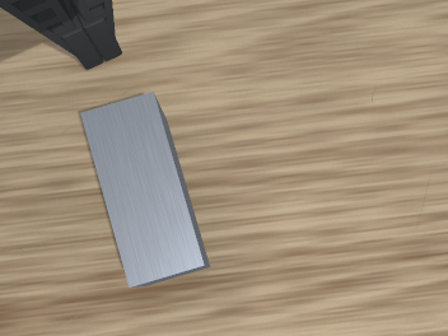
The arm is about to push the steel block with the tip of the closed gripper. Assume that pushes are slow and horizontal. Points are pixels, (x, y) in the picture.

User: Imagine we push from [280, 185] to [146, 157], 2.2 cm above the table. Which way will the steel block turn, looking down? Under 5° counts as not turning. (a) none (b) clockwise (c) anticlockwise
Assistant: c
